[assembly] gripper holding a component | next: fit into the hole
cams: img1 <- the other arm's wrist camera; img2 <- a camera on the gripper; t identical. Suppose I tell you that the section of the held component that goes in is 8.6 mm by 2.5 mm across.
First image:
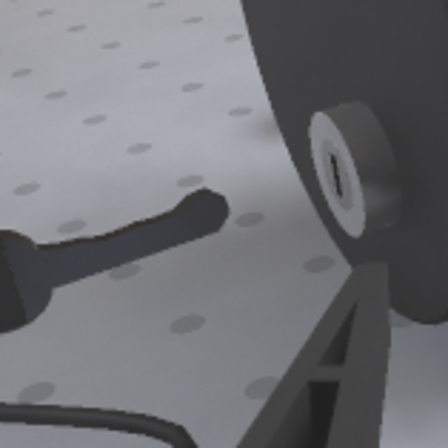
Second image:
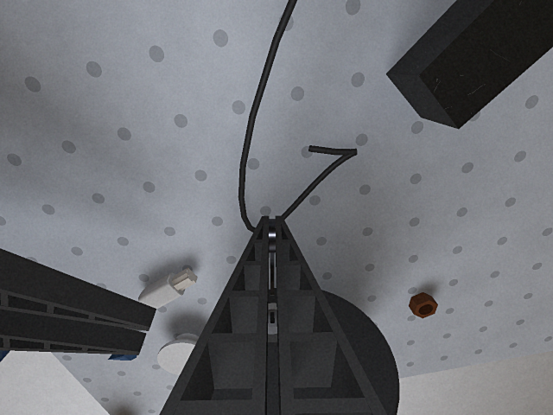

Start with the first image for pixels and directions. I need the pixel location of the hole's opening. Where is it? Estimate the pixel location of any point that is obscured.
[336, 175]
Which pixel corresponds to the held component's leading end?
[227, 204]
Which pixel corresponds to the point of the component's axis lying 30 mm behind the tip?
[68, 258]
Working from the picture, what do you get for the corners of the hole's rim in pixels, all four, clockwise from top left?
[329, 151], [335, 156], [343, 198], [337, 193]
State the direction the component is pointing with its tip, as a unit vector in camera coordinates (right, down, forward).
[0.88, -0.33, 0.34]
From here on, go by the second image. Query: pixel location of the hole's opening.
[272, 317]
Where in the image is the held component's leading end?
[272, 294]
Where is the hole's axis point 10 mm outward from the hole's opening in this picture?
[271, 307]
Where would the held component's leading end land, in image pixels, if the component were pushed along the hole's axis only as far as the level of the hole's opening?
[274, 318]
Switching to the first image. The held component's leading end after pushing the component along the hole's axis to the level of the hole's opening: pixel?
[333, 170]
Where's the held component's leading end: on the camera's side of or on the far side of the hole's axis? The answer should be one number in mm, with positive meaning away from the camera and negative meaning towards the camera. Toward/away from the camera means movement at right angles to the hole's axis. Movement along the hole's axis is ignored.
1
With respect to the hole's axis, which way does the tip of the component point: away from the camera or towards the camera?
Towards
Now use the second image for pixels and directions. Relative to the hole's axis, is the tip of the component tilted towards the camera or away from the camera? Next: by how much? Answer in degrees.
Towards, 2 degrees
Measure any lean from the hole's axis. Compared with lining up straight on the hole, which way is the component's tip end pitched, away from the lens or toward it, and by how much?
Toward the lens, 2°
